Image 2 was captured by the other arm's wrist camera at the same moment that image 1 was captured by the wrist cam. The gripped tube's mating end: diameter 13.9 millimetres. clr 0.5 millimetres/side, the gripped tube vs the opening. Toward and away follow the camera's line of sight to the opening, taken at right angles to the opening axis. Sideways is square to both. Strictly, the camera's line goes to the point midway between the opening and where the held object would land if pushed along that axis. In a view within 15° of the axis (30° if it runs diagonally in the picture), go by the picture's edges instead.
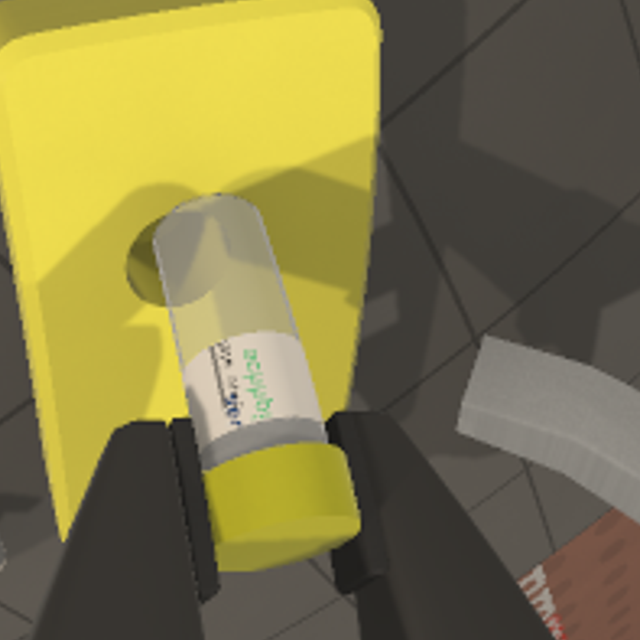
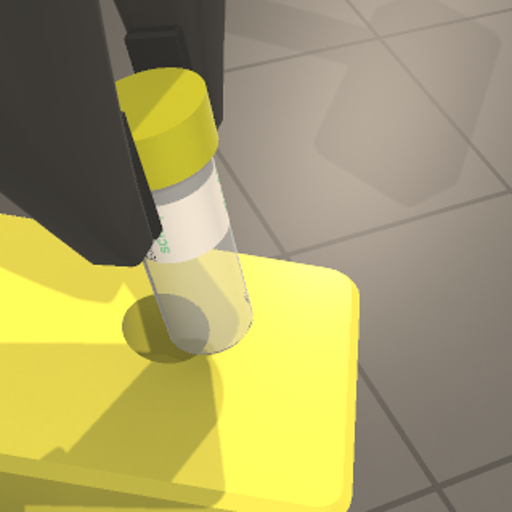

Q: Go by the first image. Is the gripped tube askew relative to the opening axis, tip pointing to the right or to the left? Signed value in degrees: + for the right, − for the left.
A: 14
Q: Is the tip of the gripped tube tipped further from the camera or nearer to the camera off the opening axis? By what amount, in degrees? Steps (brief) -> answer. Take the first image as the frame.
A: If it were straight, the gripped tube would be seen about 36° from end-on
It's seen about 53° from end-on
Its tail end leans 53 - 36 = 17° further from the camera, so its tip points nearer to the camera
Final answer: 17 degrees nearer
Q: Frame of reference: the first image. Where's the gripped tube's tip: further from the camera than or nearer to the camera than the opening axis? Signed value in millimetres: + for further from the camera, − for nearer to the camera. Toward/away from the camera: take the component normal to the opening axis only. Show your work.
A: The first image: tip at [206, 227], opening at [178, 260]
The second image: tip at [211, 326], opening at [166, 327]
Let g be the gap along the axis, d the offset away from the first image's camera, and s the offset to the right in the first image
s ≈ 5.2 mm
In the first image it looks -1.8 mm out along the axis: 0.59 g + 0.8 d - 0.03 s = -1.8
In the second image it looks 1.1 mm out along the axis: 0.62 g - 0.3 d - 0.72 s = 1.1
Solving: g = 5.0 mm, d = -5.8 mm
Final answer: -5.8
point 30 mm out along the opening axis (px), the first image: [260, 411]
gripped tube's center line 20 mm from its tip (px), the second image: [181, 228]
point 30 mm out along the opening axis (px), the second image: [183, 193]
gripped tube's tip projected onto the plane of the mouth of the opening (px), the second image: [208, 345]
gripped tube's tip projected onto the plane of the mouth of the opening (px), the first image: [193, 208]
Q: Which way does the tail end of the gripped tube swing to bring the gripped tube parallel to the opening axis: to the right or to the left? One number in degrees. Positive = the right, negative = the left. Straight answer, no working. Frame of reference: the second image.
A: 21
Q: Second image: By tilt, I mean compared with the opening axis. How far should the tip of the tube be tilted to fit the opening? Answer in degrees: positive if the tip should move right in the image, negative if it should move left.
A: -21°
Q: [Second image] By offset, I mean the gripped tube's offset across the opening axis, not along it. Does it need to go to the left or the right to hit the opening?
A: left
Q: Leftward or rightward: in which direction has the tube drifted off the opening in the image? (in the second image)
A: Rightward
